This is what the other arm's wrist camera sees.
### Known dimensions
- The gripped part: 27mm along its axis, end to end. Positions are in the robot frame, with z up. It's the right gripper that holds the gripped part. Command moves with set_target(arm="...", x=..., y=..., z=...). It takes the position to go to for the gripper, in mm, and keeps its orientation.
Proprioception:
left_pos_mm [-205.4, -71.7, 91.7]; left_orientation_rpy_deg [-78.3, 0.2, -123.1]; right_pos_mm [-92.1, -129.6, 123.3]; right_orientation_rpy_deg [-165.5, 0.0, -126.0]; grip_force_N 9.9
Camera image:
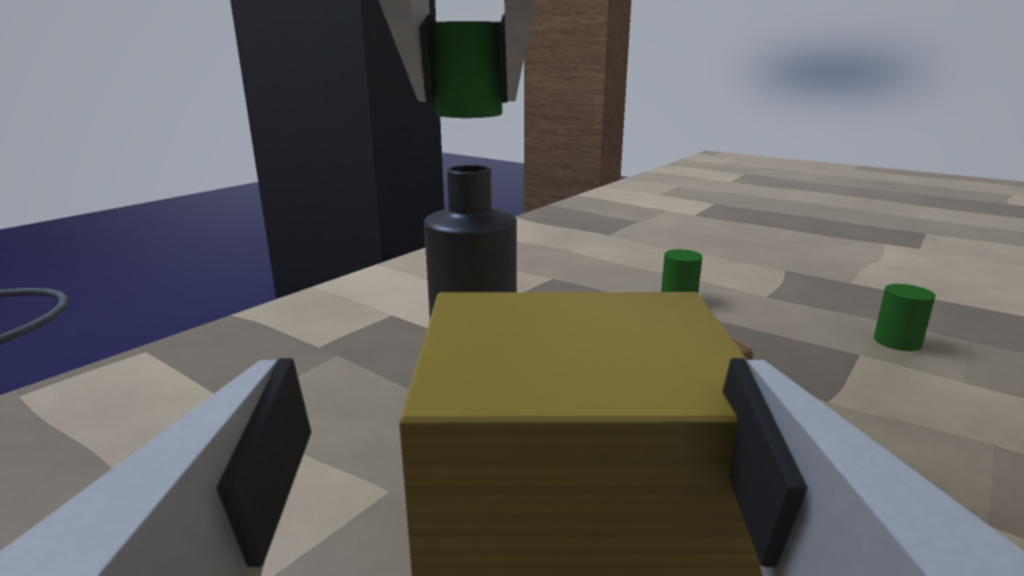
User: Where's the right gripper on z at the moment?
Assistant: 123.3 mm
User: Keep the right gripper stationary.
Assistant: set_target(arm="right", x=-92.1, y=-129.6, z=123.3)
